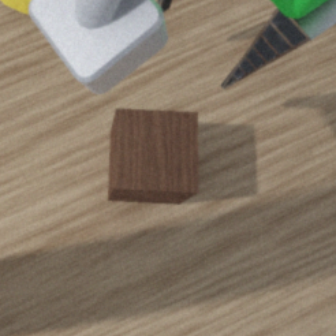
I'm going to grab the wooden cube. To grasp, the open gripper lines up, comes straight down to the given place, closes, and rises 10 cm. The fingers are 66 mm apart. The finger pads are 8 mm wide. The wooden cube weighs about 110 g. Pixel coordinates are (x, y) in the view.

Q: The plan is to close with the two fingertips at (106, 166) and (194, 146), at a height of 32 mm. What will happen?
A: It's held firmly, and lifts cleanly.
